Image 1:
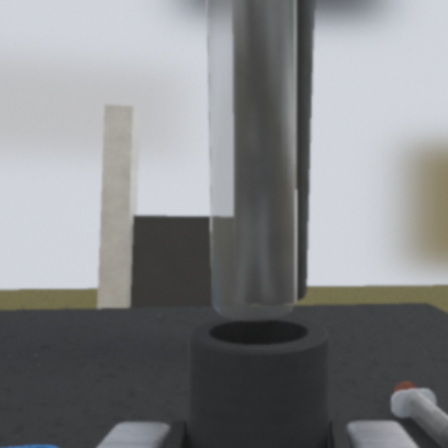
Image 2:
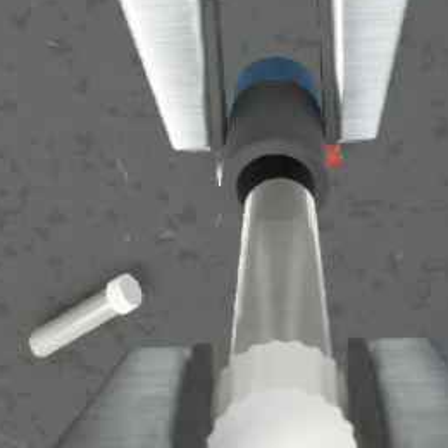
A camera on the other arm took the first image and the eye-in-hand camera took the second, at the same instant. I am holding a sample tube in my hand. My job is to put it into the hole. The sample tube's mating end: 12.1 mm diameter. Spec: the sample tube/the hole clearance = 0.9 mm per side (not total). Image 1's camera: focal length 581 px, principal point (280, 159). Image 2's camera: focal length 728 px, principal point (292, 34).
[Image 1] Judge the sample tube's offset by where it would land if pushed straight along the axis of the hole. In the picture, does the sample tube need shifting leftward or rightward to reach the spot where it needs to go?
It needs shifting rightward.
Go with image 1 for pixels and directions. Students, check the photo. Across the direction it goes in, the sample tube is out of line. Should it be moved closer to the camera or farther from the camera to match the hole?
Closer
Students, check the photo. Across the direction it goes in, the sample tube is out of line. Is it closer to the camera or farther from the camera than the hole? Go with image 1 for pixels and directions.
Farther
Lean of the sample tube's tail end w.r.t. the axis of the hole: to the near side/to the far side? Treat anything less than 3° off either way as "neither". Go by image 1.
near side
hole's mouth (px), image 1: (258, 331)
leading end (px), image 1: (254, 307)
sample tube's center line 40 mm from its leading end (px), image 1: (251, 21)
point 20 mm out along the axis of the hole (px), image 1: (259, 187)
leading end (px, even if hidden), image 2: (279, 208)
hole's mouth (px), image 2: (275, 188)
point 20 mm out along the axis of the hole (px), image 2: (274, 262)
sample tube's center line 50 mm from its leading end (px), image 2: (281, 422)
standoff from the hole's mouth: 3 mm
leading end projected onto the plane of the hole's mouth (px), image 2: (279, 199)
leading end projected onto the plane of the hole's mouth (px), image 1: (254, 327)
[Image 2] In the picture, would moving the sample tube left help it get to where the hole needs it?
Yes
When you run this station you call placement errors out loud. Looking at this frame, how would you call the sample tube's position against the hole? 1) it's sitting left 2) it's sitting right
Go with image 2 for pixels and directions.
2
